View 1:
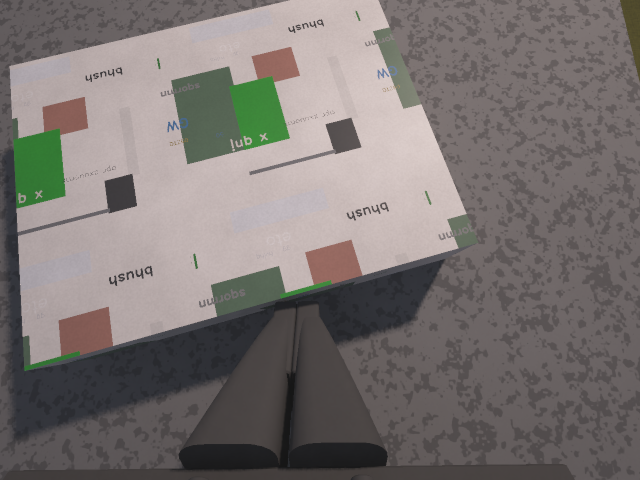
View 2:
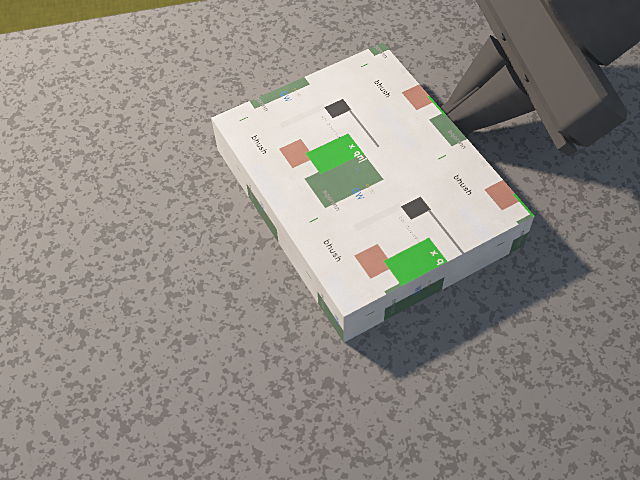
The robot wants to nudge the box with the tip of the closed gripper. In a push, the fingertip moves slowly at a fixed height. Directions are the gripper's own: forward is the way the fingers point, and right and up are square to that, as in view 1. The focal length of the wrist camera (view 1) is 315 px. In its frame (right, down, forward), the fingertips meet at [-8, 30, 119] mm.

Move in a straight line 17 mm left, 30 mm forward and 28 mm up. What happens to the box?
It slides along with almost no turn.
